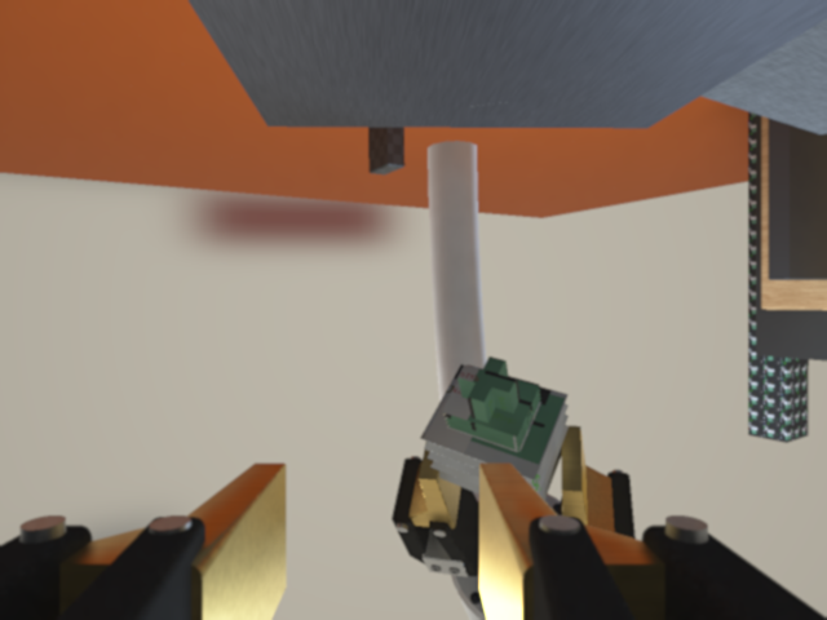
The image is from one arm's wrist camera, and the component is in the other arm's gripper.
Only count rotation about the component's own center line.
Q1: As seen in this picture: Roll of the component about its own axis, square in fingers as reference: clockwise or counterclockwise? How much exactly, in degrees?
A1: Clockwise, 17 degrees

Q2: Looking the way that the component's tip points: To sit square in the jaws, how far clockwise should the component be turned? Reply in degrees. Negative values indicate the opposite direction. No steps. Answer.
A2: 17

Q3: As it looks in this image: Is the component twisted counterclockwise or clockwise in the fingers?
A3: Clockwise

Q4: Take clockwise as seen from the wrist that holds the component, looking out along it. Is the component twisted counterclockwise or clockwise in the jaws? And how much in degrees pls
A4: Counterclockwise, 17 degrees
